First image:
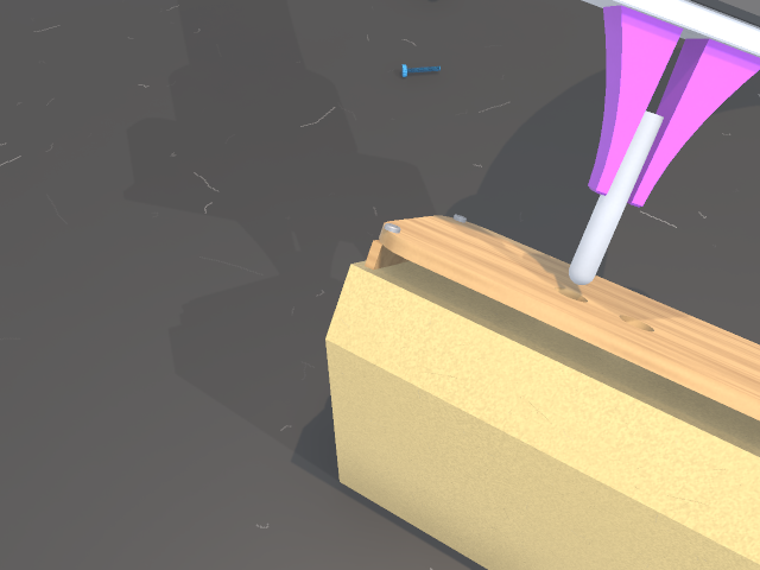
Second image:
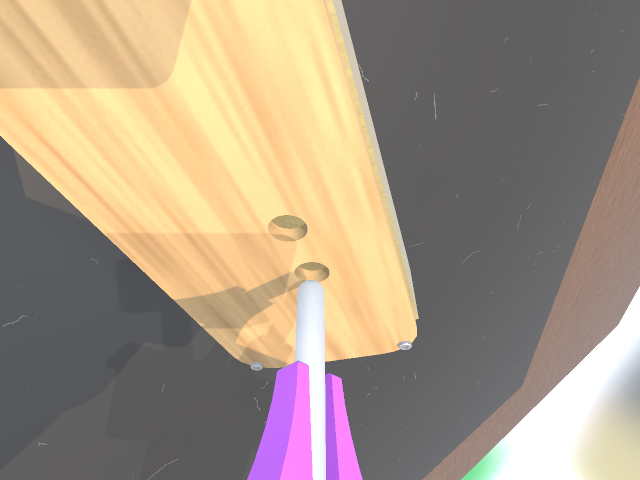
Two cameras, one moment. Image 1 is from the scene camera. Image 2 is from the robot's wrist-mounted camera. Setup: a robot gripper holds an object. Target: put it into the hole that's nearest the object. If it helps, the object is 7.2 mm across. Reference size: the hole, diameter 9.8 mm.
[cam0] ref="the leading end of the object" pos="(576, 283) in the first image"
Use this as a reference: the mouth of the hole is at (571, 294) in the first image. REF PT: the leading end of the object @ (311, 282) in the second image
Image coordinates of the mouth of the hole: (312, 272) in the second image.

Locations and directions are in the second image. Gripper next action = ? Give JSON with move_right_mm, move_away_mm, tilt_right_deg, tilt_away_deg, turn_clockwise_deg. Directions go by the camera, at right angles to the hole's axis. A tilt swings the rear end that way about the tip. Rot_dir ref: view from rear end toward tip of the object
{"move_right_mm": 0.2, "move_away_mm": 0.2, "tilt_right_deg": 0, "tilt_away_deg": 0, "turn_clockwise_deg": 0}

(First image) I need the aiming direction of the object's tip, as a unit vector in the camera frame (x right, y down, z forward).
[-0.32, 0.91, 0.27]

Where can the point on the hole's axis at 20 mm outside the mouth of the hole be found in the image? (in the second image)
(311, 338)

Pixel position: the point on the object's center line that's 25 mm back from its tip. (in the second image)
(309, 370)

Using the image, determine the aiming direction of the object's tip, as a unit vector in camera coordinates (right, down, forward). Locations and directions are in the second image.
[0.00, -0.76, 0.65]

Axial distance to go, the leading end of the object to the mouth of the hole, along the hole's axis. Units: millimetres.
3.4 mm

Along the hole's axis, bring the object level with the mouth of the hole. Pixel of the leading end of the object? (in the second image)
(311, 272)

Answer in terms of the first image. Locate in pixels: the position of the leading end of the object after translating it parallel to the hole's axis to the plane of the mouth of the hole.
(572, 294)
